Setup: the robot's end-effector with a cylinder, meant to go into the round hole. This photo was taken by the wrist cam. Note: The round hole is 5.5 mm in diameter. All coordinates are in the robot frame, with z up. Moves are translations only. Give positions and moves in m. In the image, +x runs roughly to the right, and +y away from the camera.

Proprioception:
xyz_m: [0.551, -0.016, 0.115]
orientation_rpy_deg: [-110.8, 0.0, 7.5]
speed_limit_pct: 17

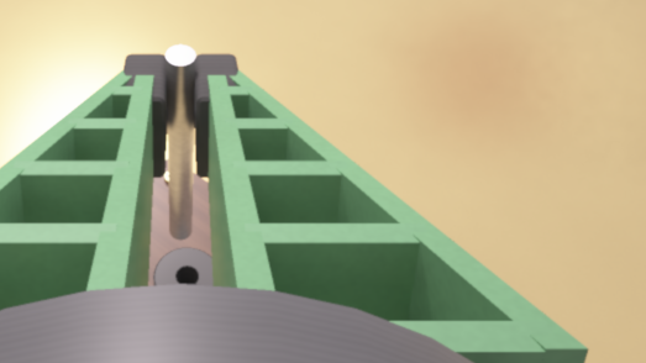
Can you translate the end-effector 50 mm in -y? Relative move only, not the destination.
[0.000, -0.050, 0.000]

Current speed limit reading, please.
17%

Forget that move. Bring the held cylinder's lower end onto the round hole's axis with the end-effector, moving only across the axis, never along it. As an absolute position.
[0.553, -0.021, 0.115]
